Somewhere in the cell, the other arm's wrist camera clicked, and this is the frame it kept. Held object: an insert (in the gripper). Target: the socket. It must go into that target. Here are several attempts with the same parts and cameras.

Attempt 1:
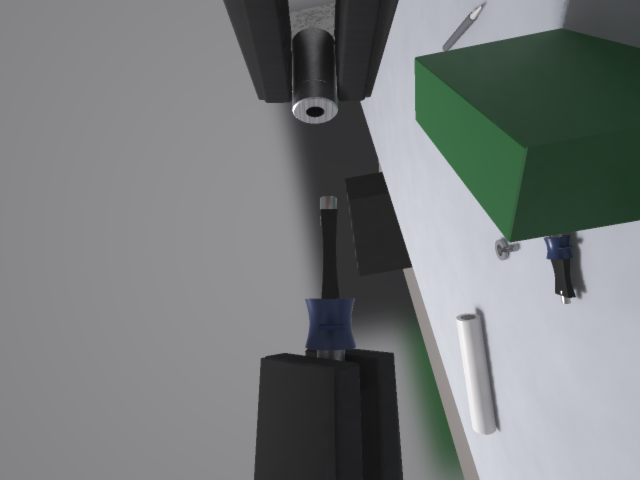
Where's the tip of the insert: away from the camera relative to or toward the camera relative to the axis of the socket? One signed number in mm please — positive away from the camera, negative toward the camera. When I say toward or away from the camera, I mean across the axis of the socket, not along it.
0.3

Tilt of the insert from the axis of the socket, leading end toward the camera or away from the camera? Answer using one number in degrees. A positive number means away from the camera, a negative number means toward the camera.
-4

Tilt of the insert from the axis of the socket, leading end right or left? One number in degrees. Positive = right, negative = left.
1
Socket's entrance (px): x=315, y=112
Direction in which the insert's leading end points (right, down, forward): [-0.02, -0.99, 0.16]
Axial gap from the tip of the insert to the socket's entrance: 27.2 mm

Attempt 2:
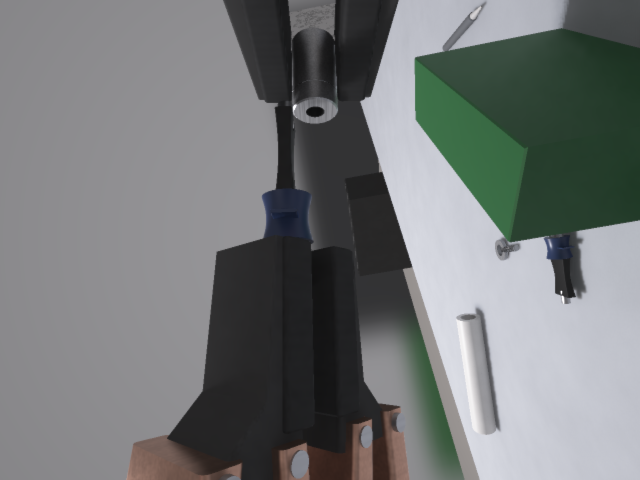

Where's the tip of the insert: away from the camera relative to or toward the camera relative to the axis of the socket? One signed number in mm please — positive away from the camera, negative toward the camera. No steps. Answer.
-3.8

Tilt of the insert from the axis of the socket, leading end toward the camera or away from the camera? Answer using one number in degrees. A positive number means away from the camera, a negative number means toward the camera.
-1

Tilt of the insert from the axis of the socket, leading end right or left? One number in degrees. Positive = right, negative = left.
0
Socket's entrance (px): x=315, y=112
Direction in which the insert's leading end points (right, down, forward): [-0.04, -0.97, 0.22]
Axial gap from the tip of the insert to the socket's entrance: 0.2 mm

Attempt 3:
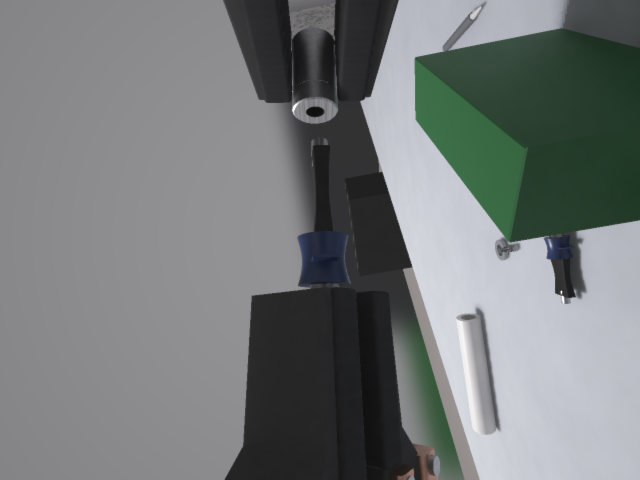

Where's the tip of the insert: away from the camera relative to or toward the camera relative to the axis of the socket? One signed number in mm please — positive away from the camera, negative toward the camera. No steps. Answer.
-3.3

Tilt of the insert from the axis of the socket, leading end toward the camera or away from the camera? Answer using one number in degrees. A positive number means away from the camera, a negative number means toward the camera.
0

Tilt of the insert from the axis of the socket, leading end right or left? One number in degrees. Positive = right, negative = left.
0
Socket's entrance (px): x=315, y=112
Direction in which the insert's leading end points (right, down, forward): [-0.03, -0.97, 0.24]
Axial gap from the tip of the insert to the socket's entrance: 11.5 mm

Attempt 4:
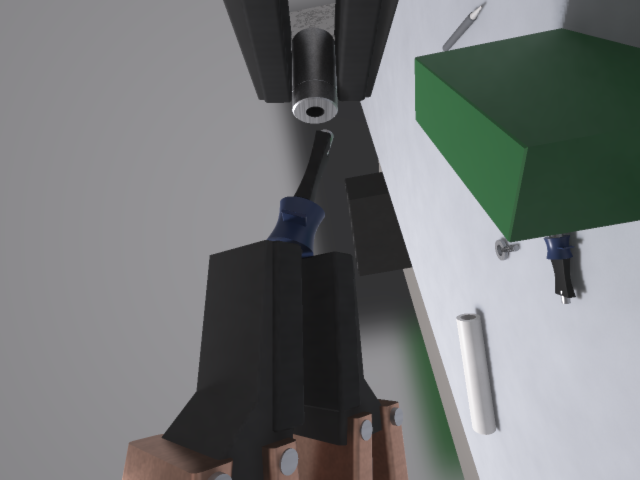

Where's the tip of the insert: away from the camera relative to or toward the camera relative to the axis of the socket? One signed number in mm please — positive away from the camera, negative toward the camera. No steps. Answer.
8.1

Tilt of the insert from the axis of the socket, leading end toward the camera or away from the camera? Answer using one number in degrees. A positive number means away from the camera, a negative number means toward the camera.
10

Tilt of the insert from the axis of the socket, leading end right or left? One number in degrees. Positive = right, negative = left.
16
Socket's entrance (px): x=315, y=112
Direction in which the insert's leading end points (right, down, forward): [0.25, -0.88, 0.39]
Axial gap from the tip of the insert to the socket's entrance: 3.0 mm

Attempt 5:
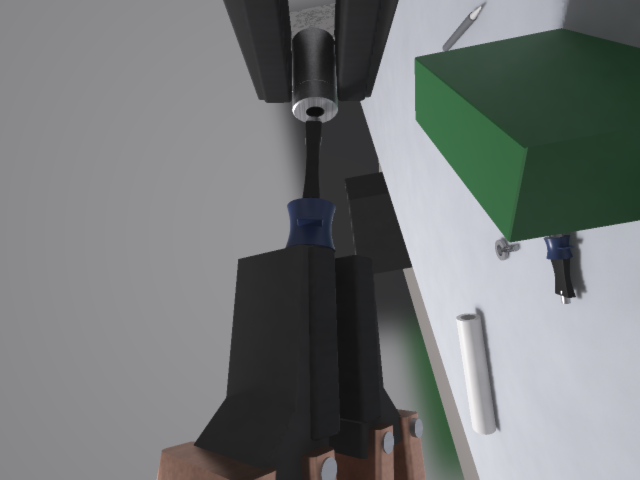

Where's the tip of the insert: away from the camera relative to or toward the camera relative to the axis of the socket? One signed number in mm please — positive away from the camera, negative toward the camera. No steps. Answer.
1.2

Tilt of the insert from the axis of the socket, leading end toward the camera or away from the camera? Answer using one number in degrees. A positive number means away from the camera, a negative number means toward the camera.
4

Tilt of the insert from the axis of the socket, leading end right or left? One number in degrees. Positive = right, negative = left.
3
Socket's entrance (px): x=315, y=112
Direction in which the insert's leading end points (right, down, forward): [0.02, -0.95, 0.30]
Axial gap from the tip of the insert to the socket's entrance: 2.2 mm

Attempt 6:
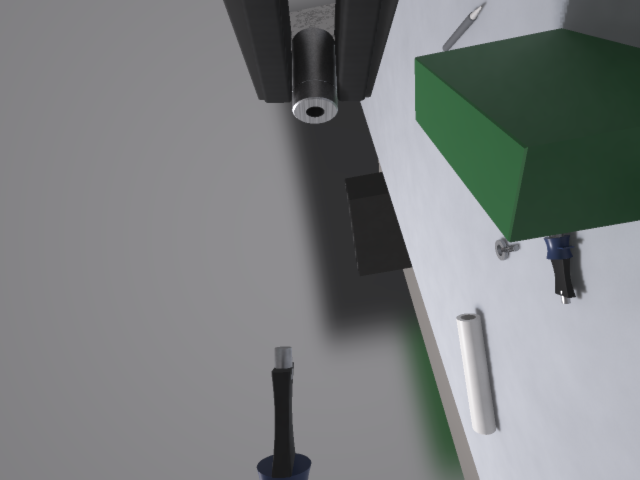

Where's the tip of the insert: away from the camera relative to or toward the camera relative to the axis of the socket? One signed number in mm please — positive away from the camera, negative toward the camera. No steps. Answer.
3.6

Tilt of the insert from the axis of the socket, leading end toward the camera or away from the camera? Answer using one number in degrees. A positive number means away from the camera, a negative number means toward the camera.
-4

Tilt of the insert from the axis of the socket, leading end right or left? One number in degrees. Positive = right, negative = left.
0
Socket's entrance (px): x=315, y=112
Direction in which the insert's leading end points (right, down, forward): [-0.03, -0.98, 0.17]
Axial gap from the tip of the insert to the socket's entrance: 67.4 mm

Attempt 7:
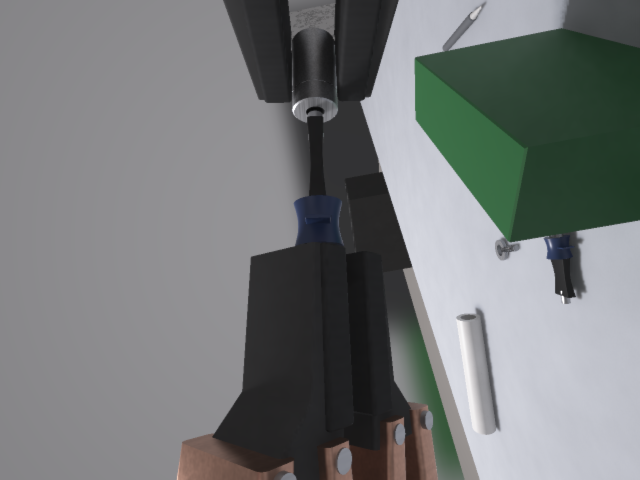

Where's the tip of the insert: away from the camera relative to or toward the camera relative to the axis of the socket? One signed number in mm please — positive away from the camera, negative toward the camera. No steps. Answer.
-0.1

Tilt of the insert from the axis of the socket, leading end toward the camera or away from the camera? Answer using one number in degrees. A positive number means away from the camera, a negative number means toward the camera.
0

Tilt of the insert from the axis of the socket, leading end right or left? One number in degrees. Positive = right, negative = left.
0
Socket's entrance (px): x=315, y=112
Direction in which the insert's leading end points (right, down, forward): [-0.03, -0.97, 0.24]
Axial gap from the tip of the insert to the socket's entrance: 1.0 mm

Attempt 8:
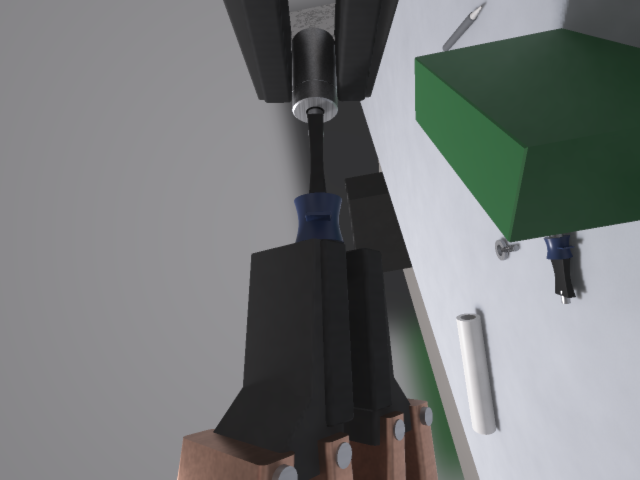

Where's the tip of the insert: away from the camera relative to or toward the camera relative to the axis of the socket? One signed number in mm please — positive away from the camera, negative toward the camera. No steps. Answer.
0.0

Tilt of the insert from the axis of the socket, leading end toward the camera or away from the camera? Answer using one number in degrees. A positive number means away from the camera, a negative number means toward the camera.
0

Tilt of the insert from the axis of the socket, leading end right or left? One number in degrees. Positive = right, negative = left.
0
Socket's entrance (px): x=315, y=112
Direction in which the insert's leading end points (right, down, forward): [-0.03, -0.97, 0.24]
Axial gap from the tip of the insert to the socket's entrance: 0.2 mm
